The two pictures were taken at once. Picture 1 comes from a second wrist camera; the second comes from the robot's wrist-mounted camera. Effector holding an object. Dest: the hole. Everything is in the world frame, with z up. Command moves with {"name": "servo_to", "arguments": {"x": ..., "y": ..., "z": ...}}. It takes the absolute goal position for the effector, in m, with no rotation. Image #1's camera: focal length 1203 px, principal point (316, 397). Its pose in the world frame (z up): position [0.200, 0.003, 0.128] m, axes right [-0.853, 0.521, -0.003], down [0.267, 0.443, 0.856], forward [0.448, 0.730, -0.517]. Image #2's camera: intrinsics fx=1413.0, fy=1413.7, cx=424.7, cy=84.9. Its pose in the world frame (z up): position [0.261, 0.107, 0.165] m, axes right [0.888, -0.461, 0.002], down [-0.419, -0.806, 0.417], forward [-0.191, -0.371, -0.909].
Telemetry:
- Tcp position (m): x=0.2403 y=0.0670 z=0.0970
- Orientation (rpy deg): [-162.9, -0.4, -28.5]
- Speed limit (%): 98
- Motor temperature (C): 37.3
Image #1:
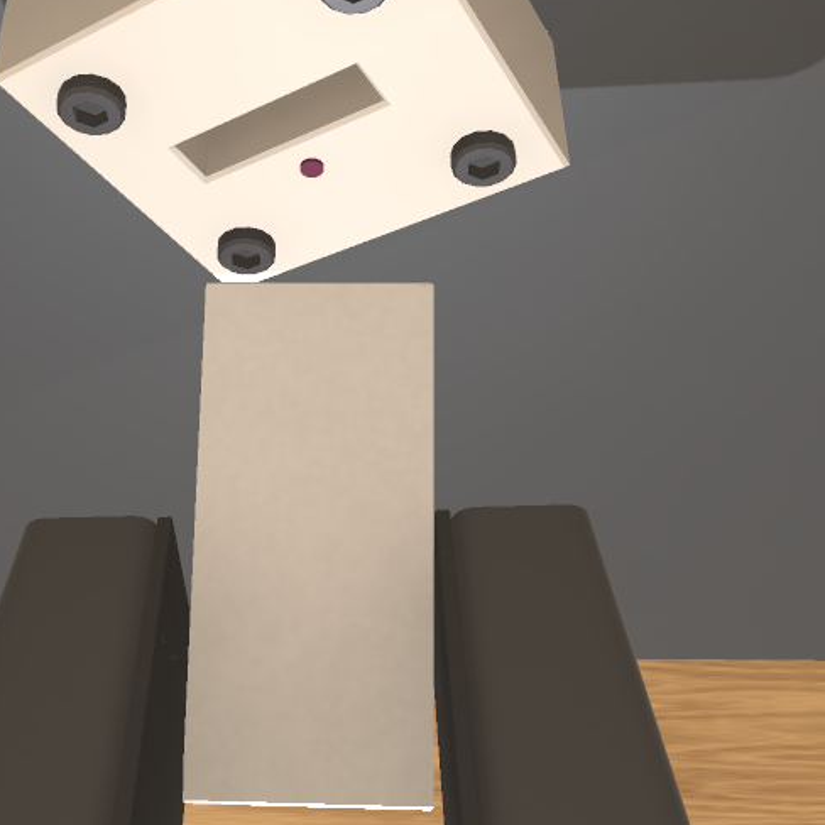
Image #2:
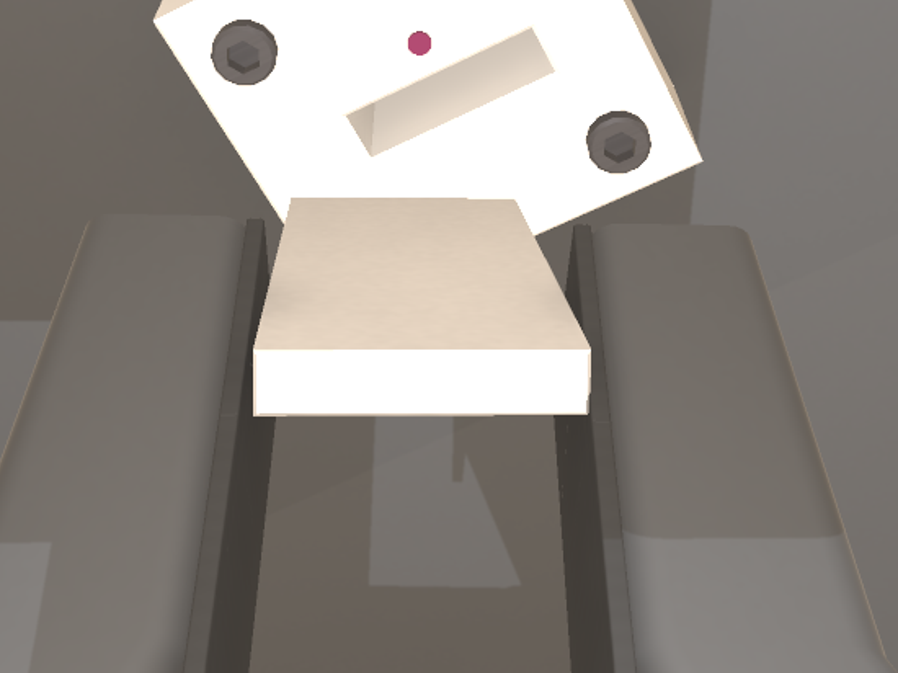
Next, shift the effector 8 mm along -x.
{"name": "servo_to", "arguments": {"x": 0.2323, "y": 0.0670, "z": 0.0970}}

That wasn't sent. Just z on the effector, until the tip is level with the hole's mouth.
{"name": "servo_to", "arguments": {"x": 0.2403, "y": 0.0670, "z": 0.0796}}
